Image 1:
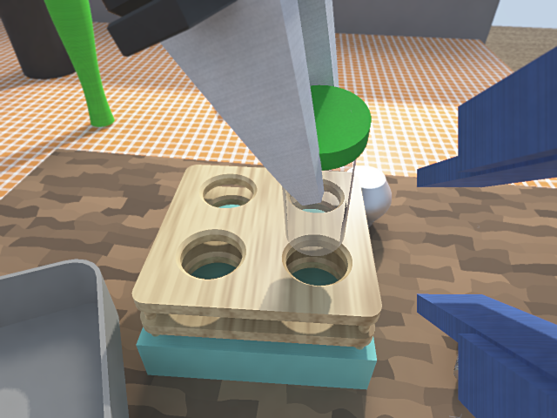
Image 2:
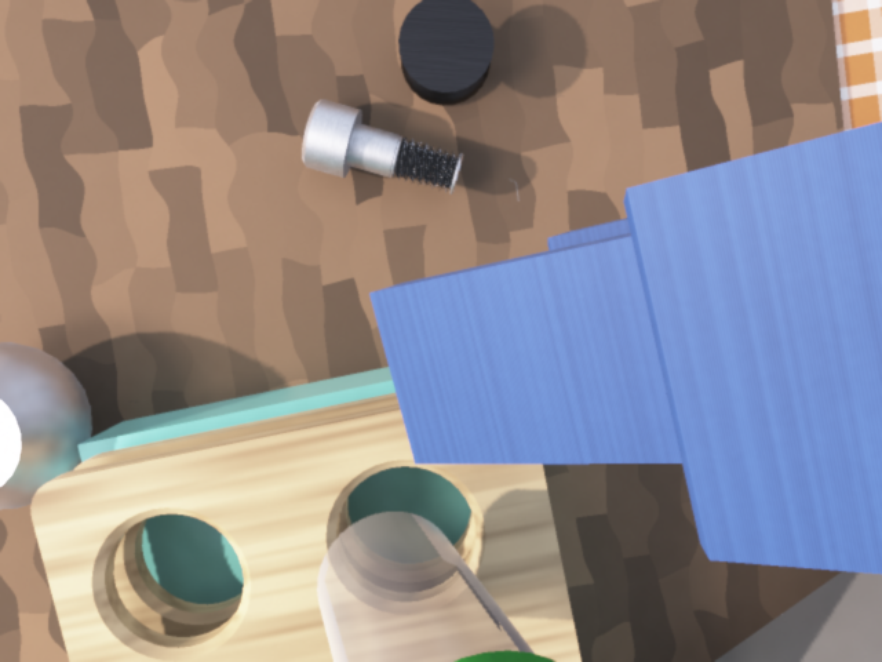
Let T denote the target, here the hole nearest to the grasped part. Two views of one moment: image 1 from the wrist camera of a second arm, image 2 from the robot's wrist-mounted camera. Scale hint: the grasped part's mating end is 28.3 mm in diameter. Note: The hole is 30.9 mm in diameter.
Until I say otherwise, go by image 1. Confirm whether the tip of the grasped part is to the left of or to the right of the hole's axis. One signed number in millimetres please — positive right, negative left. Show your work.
Tip at (315, 231), hole at (317, 258)
Gap along the axis ≈ 15.1 mm
Pushed straight in, it lands at (312, 253)
Its miss has a component of 5.0 px left
Scale that way ≈ 2.02 px/mm
Offset = 5.0 / 2.02 = 2.5 mm
Final answer: -2.5
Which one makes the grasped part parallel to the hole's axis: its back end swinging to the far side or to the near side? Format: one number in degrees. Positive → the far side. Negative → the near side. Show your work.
Tip at (315, 231)
50 mm back along its center line: (317, 157)
If it were straight, that would be at (324, 137)
The difference has a component of 16.9 px to the near side
At about 1.32 px/mm, that's 16.9 / 1.32 = 12.8 mm
Its back end leans asin(12.8 / 50) = 15° that way, so its tip points to the far side
Final answer: +15
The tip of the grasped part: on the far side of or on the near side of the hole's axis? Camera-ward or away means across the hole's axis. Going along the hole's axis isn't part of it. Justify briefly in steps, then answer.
Image 1: tip at (315, 231), hole at (317, 258)
Image 2: tip at (388, 578), hole at (405, 538)
Let g be the gap along the axis, d the offset away from image 1's camera, and s the offset to the right in image 1
s ≈ -2.5 mm
In image 1 it looks 12.8 mm out along the axis: 0.69 g + 0.72 d + 0.01 s = 12.8
In image 2 it looks -2.6 mm across the axis (right is positive): -0.98 d - 0.22 s = -2.6
Solving: g = 15.2 mm, d = 3.2 mm
Final answer: far side
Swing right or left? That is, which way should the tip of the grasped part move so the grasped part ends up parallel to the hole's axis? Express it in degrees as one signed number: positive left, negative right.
+2
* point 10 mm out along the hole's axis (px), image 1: (318, 244)
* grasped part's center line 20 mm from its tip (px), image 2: (410, 625)
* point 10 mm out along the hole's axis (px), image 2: (403, 555)
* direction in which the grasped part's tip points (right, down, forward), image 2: [-0.26, -0.10, 0.96]
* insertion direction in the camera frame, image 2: [0.00, -0.10, 1.00]
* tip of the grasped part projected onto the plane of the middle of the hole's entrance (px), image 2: (392, 550)
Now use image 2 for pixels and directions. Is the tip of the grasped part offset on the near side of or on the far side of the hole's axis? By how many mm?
3.2 mm to the far side
